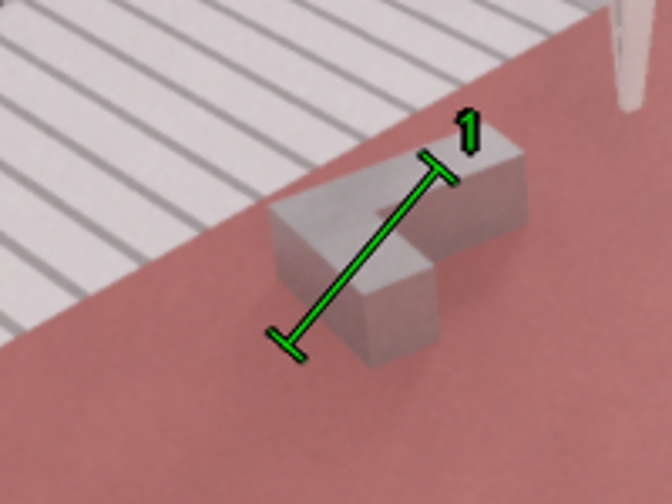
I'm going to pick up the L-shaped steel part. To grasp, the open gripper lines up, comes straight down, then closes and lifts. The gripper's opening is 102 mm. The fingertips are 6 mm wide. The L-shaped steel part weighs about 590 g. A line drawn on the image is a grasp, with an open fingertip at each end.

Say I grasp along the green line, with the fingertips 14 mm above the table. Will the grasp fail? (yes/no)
yes
